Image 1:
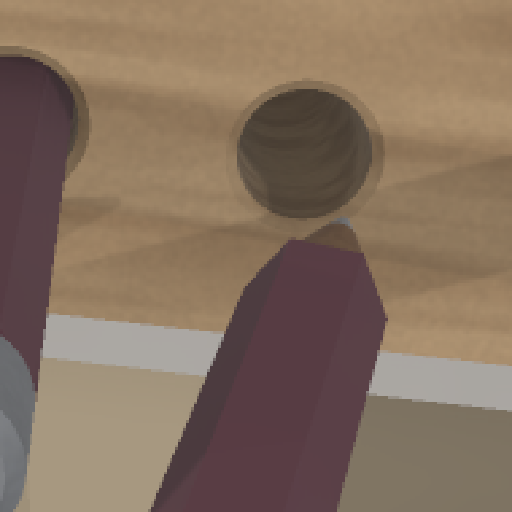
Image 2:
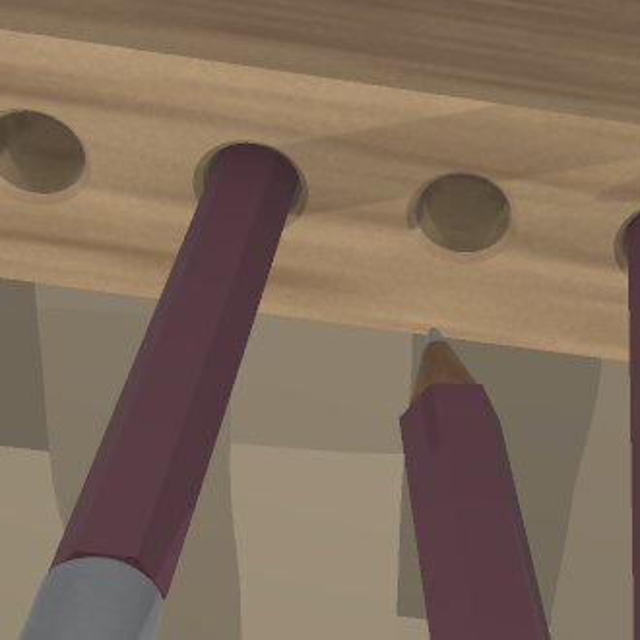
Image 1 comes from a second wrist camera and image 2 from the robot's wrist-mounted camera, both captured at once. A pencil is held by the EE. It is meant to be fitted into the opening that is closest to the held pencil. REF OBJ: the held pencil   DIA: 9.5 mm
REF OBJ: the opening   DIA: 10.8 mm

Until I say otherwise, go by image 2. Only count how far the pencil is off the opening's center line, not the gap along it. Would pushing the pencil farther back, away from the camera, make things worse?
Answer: Yes
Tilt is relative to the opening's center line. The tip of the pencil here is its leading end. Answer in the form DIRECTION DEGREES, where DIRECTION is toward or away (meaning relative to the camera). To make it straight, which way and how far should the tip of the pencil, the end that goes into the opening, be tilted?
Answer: toward 6
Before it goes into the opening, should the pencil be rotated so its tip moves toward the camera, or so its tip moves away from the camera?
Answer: It should be rotated so its tip moves toward the camera.
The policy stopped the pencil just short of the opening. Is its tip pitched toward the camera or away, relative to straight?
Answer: Its tip is pitched away from the camera.
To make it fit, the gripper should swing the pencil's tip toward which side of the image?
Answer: Right
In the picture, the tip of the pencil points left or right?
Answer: left
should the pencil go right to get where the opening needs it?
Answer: yes
